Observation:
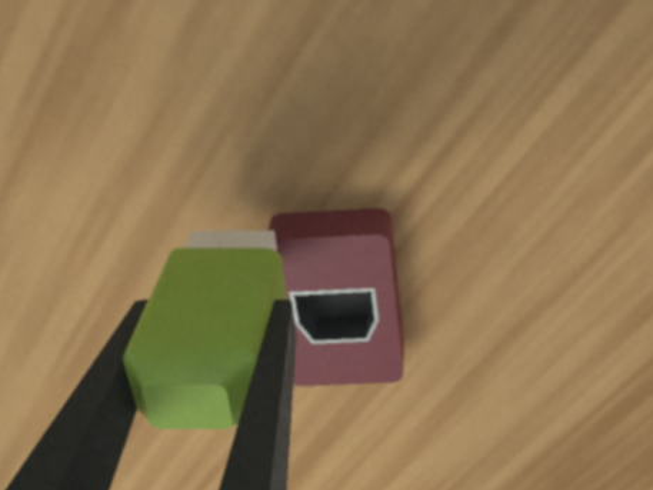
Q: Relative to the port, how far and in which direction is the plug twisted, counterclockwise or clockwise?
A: It's twisted 3° clockwise.

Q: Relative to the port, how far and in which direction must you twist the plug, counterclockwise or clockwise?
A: Twist it 3° counterclockwise.

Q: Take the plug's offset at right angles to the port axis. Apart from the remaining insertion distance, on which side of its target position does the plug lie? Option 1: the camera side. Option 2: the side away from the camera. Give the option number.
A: 1

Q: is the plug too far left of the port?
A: yes

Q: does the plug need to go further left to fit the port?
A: no
